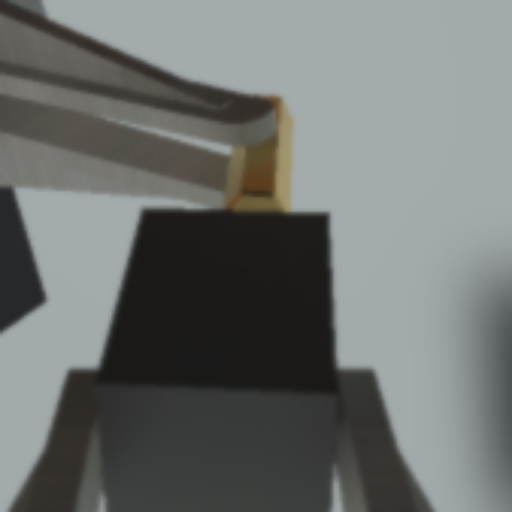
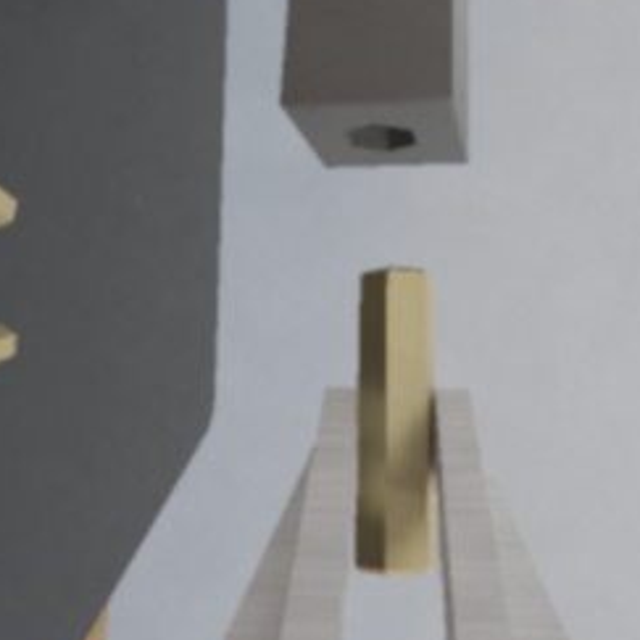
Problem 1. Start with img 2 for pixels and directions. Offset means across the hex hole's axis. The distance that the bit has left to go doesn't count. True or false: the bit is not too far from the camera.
False
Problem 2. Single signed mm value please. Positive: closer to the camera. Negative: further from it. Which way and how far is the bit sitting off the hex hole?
-1.2
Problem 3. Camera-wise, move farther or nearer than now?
Nearer
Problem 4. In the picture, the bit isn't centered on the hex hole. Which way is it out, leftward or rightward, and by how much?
Rightward, 2.5 mm
